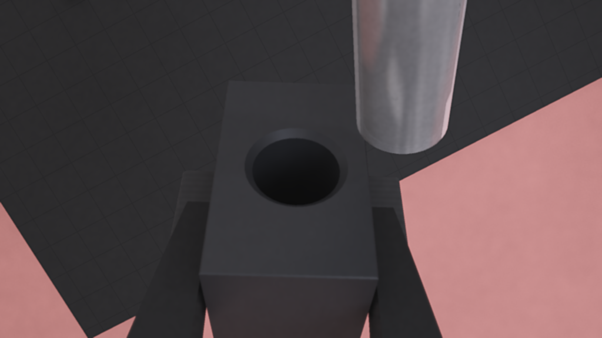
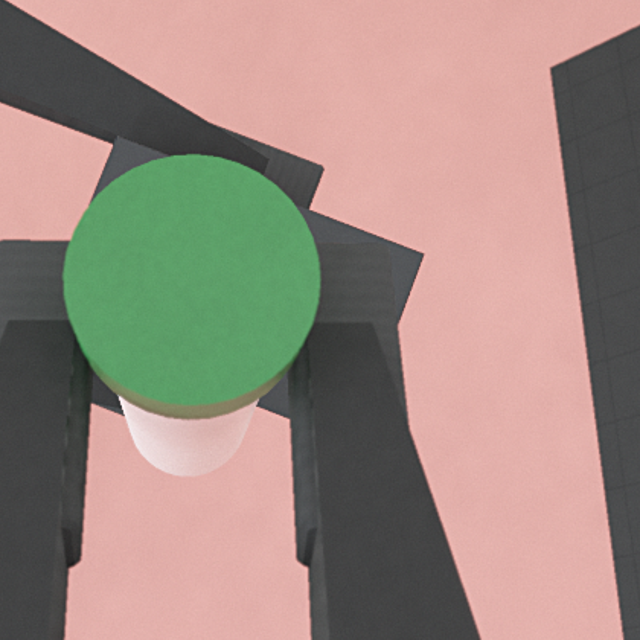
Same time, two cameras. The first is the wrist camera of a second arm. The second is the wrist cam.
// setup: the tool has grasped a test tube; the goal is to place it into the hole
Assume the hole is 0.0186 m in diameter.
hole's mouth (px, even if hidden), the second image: (230, 292)
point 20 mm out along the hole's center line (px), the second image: (231, 283)
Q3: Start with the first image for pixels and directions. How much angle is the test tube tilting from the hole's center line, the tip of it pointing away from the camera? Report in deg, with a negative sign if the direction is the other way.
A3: 3
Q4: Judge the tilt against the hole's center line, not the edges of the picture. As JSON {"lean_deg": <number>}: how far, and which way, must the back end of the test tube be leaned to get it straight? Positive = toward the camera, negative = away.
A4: {"lean_deg": -3}
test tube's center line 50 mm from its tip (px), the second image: (189, 362)
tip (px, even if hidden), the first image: (401, 123)
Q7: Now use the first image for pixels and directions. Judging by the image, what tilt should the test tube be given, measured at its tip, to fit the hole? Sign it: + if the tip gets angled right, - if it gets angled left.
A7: -8°
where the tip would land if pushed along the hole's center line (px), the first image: (391, 164)
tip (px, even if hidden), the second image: (188, 417)
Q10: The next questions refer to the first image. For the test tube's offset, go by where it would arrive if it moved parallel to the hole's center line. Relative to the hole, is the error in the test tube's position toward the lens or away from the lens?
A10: Away from the lens
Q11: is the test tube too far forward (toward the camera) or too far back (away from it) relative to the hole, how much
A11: too far back, 4 mm
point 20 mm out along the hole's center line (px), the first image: (299, 92)
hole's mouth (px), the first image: (296, 165)
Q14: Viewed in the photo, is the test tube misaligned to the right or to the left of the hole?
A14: Right
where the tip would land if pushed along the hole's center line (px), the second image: (190, 415)
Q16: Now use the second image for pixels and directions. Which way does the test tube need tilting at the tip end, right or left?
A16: Right
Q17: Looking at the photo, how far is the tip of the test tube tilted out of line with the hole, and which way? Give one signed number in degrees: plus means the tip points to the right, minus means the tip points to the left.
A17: -2°
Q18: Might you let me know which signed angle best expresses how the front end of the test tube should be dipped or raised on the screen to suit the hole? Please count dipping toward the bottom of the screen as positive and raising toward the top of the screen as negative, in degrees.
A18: -8°
